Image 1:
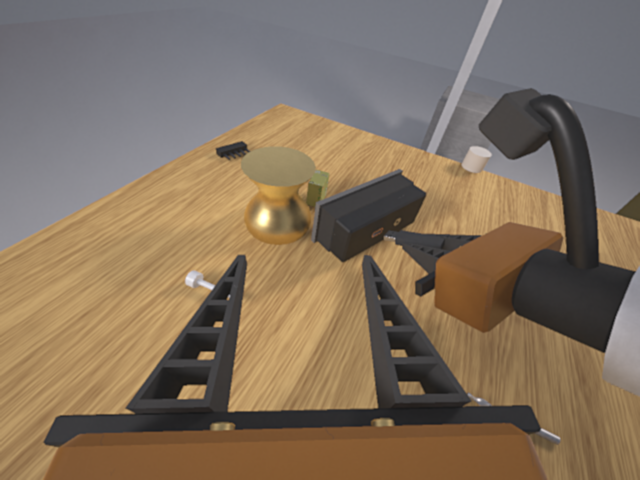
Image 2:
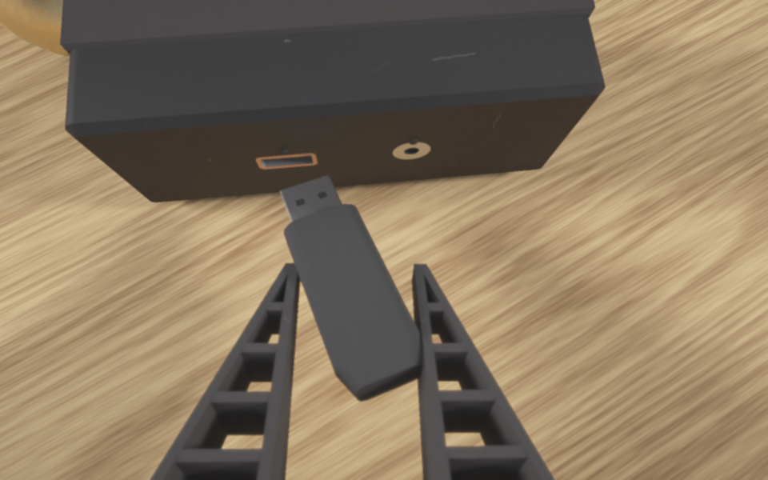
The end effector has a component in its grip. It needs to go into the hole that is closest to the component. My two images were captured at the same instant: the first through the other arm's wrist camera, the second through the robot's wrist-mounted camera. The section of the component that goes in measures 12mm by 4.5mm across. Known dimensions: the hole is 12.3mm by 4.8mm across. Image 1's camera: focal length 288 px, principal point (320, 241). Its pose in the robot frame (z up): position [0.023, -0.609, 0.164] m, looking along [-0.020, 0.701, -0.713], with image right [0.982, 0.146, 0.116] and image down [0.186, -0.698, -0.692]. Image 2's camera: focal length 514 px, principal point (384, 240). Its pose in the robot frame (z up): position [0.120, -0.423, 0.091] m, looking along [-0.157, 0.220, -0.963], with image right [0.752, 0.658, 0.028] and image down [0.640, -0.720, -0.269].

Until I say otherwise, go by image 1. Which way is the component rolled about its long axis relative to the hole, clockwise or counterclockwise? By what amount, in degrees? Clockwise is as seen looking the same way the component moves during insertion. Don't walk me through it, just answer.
clockwise, 1°
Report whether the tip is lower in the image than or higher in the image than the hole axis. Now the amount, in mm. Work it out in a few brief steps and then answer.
Tip at (386, 235), hole at (377, 232)
Gap along the axis ≈ 7.9 mm
Pushed straight in, it lands at (380, 230)
Its miss has a component of 3.8 px toward the top of the picture
Scale that way ≈ 1.03 px/mm
Offset = 3.8 / 1.03 = 3.7 mm
Answer: higher, 3.7 mm
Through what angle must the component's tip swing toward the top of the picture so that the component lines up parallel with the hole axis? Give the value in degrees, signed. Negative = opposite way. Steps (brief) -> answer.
Tip at (386, 235)
50 mm back along its center line: (440, 244)
If it were straight, that would be at (427, 269)
The difference has a component of 26.6 px toward the top of the picture
At about 1.16 px/mm, that's 26.6 / 1.16 = 22.9 mm
Its back end leans asin(22.9 / 50) = 27° that way, so its tip points toward the bottom of the picture
Answer: 27
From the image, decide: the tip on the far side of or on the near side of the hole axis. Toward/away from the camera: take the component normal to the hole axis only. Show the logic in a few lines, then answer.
Image 1: tip at (386, 235), hole at (377, 232)
Image 2: tip at (305, 188), hole at (287, 161)
Let g be the gap along the axis, d the offset away from image 1's camera, and s the offset downward in image 1
s ≈ -3.7 mm
In image 1 it looks 8.2 mm out along the axis: 0.92 g + 0.38 d = 8.2
In image 2 it looks 4.0 mm across the axis (right is positive): 0.79 d - 0.61 s = 4.0
Solving: g = 8.0 mm, d = 2.2 mm
Answer: far side
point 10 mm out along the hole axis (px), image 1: (384, 238)
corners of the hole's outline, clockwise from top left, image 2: (259, 159), (311, 155), (313, 163), (263, 167)
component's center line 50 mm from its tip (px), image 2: (385, 373)
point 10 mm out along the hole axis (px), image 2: (289, 199)
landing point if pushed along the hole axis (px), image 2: (303, 157)
